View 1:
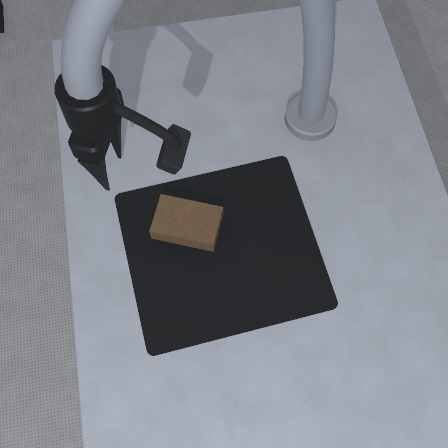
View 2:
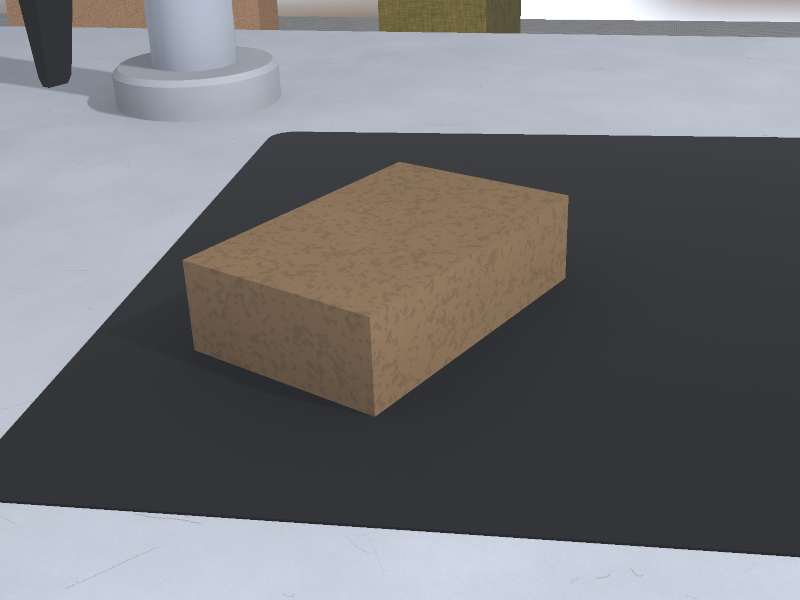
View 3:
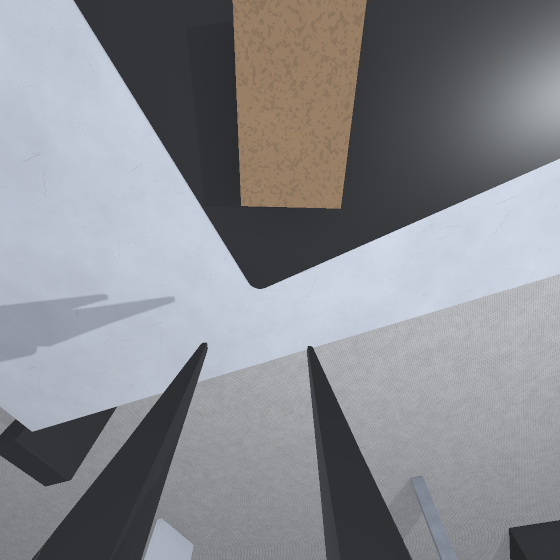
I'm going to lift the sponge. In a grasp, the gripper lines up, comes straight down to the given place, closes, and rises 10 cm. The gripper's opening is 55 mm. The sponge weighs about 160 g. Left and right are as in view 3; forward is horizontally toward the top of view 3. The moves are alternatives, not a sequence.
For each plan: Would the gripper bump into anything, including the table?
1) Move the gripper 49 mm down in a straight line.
No.
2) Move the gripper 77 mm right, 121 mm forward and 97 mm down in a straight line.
Yes.
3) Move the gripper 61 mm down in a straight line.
No.
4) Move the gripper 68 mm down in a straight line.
No.
